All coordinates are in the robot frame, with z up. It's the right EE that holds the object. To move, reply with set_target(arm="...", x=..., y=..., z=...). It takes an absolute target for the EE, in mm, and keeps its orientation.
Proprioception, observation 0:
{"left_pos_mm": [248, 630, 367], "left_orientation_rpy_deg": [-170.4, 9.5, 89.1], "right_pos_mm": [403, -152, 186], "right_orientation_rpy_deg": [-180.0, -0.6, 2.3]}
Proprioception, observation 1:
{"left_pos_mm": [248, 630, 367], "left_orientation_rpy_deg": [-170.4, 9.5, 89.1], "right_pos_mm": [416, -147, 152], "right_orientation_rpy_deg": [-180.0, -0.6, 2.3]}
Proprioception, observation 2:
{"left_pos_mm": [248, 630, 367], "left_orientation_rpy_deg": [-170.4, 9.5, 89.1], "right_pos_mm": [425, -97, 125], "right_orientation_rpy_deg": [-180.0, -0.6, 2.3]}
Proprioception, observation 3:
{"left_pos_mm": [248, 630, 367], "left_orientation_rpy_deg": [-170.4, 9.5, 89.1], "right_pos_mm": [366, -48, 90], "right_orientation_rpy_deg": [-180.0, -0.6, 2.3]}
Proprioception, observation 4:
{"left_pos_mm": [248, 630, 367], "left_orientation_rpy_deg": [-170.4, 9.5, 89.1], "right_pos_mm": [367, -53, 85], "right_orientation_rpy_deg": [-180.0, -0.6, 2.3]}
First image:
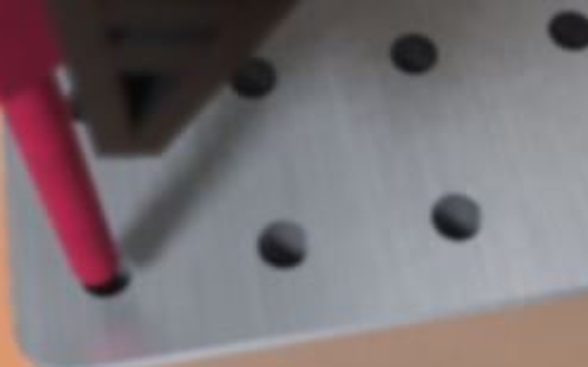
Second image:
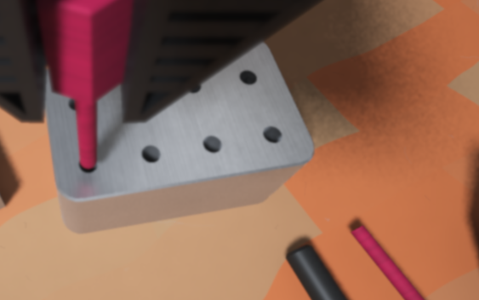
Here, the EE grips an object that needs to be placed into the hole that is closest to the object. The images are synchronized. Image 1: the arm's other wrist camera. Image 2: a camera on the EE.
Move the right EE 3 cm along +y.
set_target(arm="right", x=367, y=-23, z=85)
